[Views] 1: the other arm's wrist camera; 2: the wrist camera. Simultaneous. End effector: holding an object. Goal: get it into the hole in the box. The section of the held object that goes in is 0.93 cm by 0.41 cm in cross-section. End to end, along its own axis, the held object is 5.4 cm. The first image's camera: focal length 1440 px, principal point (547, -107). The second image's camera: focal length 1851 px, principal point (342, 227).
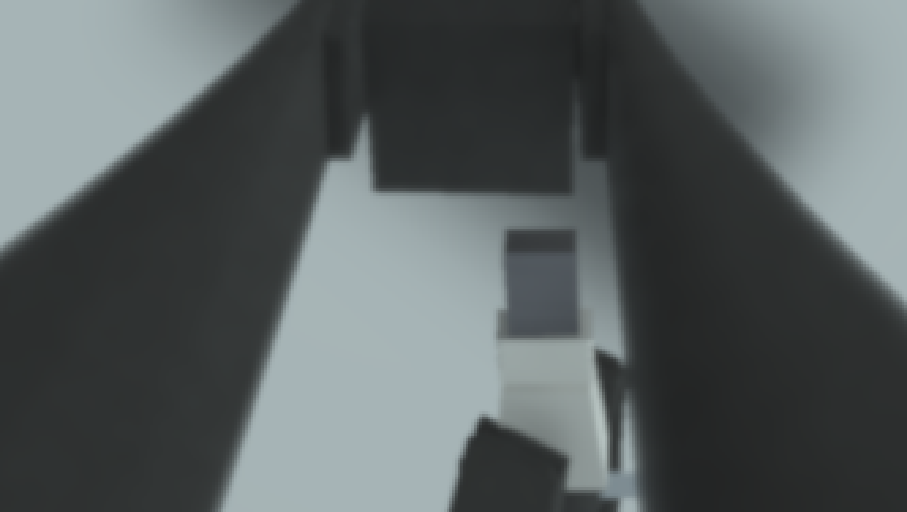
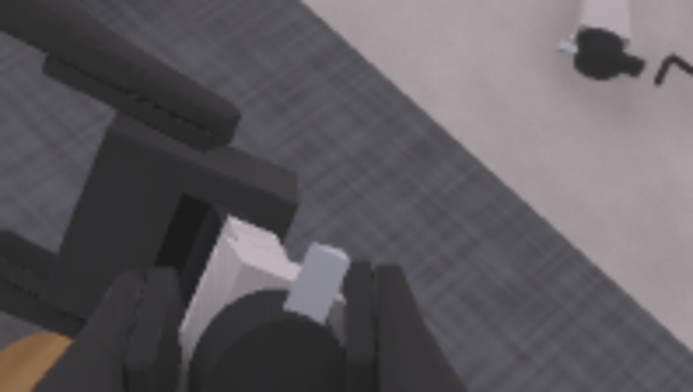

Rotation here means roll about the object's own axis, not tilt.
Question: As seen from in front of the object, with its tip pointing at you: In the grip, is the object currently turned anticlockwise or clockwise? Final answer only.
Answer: anticlockwise
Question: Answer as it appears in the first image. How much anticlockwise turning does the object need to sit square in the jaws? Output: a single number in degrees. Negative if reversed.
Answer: -25
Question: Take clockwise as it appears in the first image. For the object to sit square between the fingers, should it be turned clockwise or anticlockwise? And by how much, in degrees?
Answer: clockwise, 25°
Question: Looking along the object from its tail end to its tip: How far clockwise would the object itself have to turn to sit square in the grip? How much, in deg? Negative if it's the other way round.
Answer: -25
